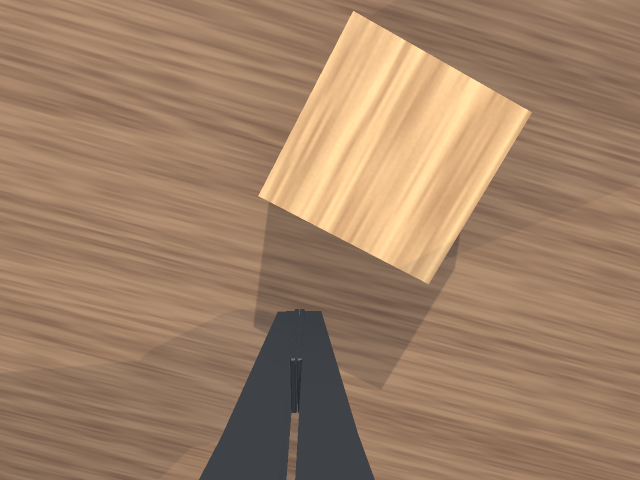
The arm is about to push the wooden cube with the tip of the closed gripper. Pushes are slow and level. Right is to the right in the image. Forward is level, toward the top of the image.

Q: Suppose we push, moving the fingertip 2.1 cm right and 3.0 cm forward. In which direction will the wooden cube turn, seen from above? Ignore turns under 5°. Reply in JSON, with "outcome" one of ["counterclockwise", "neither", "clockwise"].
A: {"outcome": "counterclockwise"}

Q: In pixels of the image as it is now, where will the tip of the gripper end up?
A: [383, 222]

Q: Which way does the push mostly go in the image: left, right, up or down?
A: up

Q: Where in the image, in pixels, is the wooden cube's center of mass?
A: [382, 146]

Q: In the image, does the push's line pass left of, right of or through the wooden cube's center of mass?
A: Right of it

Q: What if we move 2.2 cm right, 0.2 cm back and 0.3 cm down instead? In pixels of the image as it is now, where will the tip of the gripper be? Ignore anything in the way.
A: [382, 334]

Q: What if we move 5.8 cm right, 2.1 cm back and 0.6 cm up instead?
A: [521, 416]
